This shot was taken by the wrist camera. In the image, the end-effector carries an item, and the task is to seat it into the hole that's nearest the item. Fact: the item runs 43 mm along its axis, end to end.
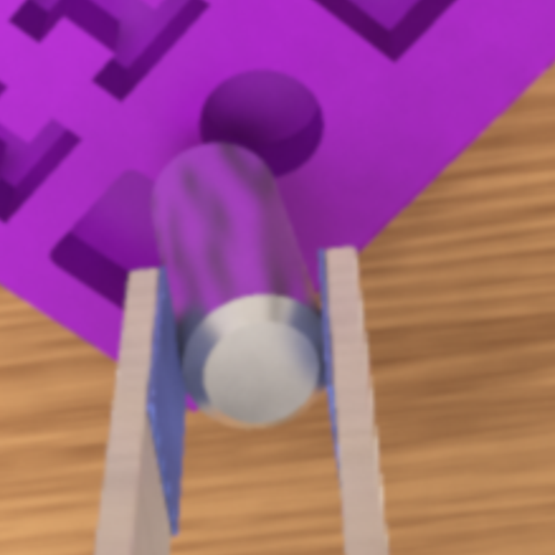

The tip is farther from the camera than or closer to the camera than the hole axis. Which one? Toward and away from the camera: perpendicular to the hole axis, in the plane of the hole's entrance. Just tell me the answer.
Farther
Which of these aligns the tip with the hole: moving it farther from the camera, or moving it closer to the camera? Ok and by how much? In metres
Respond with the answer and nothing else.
Closer, 0.006 m
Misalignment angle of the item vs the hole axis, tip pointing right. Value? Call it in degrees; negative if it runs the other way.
-7.9
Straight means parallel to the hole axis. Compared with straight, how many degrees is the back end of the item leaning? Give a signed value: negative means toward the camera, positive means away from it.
-5.8°
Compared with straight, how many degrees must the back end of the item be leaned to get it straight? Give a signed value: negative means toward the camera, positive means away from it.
+5.8°
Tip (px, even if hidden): (212, 194)
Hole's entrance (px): (261, 125)
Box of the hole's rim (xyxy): [199, 69, 323, 179]
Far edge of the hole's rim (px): (260, 179)
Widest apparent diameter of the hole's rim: 125 px
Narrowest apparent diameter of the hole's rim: 109 px
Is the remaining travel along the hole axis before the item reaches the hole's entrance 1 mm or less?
No
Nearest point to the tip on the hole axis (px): (261, 156)
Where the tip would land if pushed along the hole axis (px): (213, 163)
